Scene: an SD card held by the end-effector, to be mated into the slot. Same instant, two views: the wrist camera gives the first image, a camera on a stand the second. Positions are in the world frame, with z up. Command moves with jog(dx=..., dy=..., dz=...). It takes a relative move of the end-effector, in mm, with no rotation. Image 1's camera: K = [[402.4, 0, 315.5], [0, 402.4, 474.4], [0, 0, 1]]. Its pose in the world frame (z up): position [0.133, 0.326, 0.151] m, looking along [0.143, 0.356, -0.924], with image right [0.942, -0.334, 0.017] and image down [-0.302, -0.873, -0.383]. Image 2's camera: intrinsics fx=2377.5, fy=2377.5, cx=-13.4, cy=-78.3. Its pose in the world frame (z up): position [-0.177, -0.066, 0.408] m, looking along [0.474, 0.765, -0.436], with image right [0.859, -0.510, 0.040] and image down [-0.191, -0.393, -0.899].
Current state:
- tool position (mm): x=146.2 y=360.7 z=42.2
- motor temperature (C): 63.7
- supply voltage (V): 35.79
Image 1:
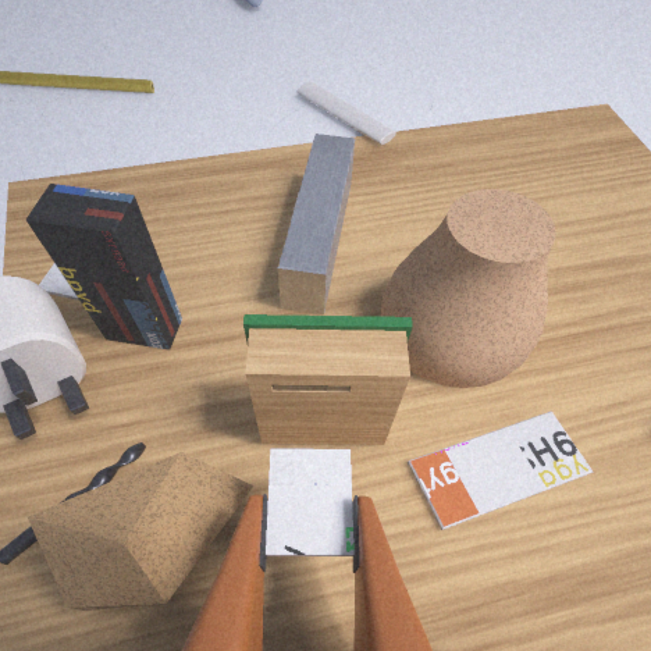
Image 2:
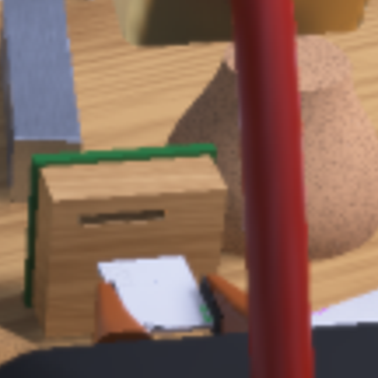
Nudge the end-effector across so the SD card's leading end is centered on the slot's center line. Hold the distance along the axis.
jog(dx=0.0, dy=0.0, dz=0.4)
